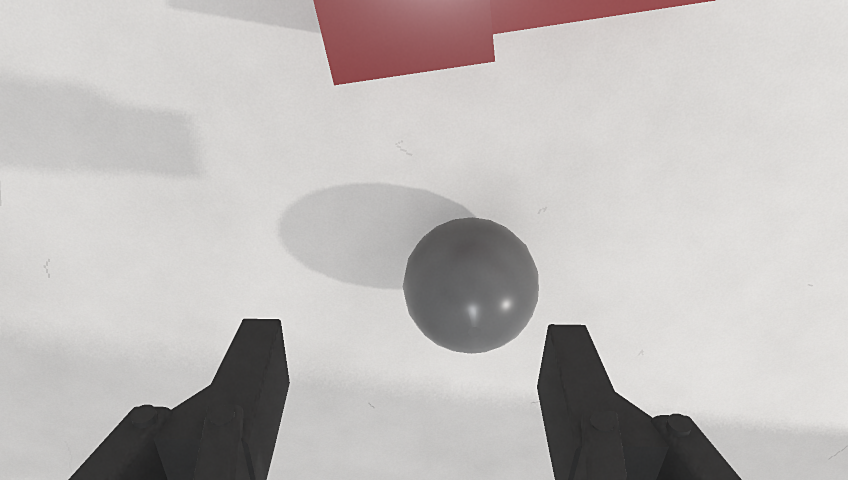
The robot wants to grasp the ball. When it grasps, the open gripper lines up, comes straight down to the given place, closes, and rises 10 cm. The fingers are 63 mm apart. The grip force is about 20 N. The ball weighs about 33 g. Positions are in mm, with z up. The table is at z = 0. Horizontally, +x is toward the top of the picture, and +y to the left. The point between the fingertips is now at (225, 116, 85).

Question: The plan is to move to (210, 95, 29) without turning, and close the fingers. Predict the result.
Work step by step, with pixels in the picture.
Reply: Open fingertips: (386, 265) and (576, 268)
Their height above the table: 29 mm
Way in: clear.
The fingers overlap it by 18 mm from their tips.
Width at the pads: 44 mm
Once gripped, the pads press on it about 15° from head-on.
Weight: about 33 g
Center of mass: (470, 285), 12 mm horizontally from the middle of where it's gripped
The pads can hold that.
Answer: It's held firmly, and lifts cleanly.

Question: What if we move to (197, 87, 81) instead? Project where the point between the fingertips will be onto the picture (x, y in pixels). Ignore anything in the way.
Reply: (519, 417)
